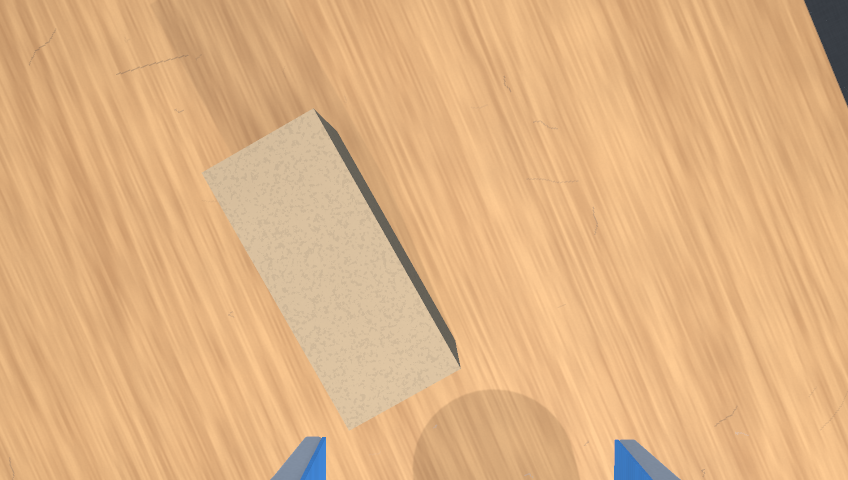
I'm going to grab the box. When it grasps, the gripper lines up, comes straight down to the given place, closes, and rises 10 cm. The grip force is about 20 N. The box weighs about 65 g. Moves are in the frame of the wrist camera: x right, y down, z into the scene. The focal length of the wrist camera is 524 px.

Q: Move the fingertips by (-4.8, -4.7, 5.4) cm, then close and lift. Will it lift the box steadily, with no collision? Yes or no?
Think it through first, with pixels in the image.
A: Open fingertips: (224, 274) and (429, 274)
Their height above the table: 5.1 cm
Way in: clear.
Between the pads: nothing. They close 0.3 cm short of it.
Answer: No

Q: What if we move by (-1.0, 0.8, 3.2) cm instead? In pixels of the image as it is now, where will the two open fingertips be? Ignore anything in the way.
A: (314, 447) and (548, 449)

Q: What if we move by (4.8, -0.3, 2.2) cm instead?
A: (494, 424) and (744, 426)

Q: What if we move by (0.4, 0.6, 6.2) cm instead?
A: (367, 410) and (566, 412)
